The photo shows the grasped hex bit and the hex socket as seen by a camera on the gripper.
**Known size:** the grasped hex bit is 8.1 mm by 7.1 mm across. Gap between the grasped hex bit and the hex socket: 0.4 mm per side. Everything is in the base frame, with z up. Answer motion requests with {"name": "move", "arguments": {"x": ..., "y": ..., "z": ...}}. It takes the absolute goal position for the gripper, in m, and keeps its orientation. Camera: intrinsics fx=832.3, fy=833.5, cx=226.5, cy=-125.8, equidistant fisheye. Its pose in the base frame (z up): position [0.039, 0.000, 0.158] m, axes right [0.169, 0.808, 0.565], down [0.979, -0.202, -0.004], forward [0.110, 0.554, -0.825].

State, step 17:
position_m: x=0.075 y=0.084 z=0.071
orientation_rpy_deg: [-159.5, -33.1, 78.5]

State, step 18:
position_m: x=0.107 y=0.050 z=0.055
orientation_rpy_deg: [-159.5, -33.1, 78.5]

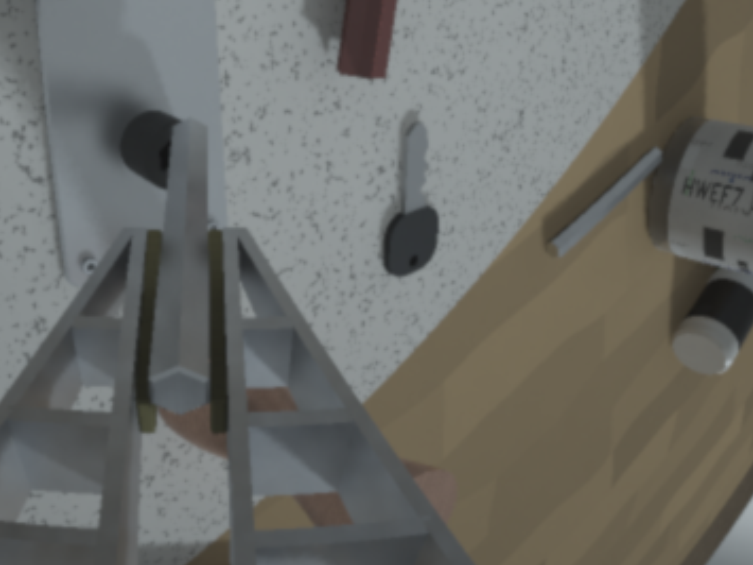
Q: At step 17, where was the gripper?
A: x=0.075 y=0.084 z=0.071
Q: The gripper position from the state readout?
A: x=0.107 y=0.050 z=0.055
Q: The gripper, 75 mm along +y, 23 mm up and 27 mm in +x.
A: {"name": "move", "arguments": {"x": 0.134, "y": 0.125, "z": 0.078}}
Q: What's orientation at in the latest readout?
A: [-159.5, -33.1, 78.5]
